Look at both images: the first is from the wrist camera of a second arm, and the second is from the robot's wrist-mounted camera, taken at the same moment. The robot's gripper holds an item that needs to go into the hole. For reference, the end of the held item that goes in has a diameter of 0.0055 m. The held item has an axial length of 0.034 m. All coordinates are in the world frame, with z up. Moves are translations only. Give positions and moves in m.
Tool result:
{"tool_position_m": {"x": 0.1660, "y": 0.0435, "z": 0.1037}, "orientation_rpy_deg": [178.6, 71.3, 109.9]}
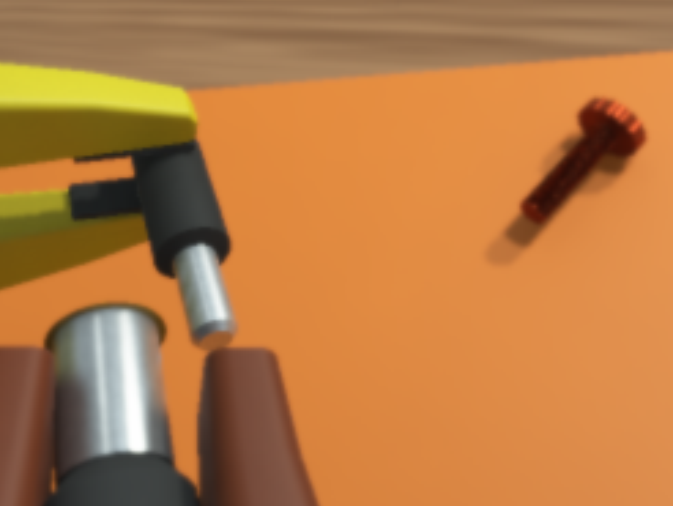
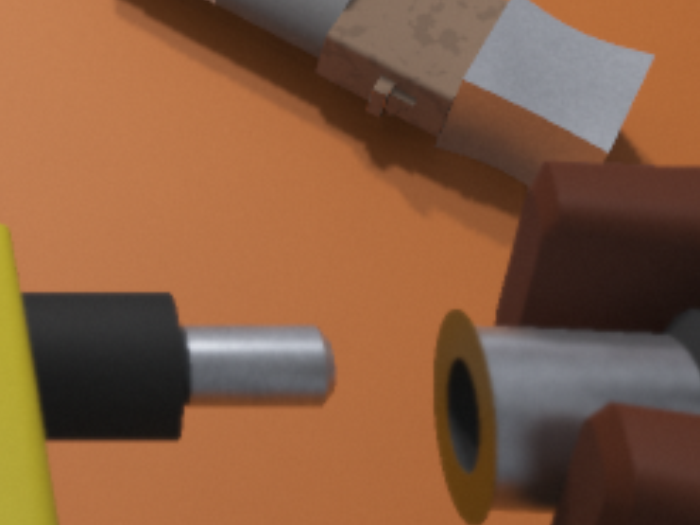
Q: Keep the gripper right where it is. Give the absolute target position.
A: {"x": 0.1660, "y": 0.0435, "z": 0.1037}
